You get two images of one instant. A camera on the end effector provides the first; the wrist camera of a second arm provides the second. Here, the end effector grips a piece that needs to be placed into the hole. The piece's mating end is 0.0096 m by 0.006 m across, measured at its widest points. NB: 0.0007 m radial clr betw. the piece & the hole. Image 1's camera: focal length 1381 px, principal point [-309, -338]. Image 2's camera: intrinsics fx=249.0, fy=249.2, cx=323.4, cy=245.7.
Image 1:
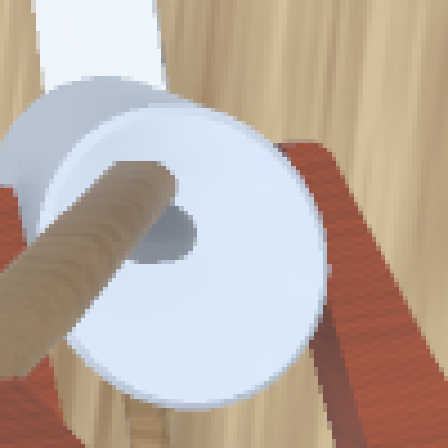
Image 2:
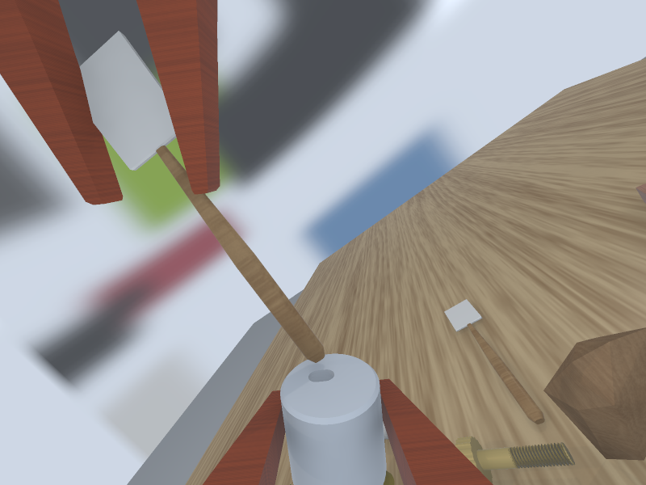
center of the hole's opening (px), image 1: [156, 234]
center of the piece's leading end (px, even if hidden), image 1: [147, 176]
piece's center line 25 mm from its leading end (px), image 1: [103, 225]
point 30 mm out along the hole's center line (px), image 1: [233, 290]
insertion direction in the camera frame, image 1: [0.03, 0.19, 0.98]
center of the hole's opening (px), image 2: [321, 375]
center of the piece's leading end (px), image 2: [319, 358]
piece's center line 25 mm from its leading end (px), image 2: [287, 315]
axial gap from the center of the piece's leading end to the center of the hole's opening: 3 mm
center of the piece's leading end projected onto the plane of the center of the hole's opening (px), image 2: [320, 363]
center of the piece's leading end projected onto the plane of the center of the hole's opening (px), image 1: [141, 173]
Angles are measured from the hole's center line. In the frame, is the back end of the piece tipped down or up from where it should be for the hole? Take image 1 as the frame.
down
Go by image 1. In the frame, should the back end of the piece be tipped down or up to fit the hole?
up
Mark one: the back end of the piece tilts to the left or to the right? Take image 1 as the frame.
left
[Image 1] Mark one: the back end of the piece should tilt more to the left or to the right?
right
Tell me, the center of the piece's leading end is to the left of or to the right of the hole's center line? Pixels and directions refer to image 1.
left
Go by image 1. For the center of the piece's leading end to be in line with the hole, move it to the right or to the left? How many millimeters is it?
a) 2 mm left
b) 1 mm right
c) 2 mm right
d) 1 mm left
c
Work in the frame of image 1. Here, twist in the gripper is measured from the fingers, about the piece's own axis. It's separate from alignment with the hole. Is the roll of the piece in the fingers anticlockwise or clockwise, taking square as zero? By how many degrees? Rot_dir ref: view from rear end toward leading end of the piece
1° anticlockwise
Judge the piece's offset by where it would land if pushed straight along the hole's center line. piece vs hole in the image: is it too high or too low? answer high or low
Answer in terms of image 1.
high
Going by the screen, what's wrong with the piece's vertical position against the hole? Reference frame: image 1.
It's high
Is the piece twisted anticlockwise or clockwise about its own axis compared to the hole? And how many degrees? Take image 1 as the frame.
3° clockwise
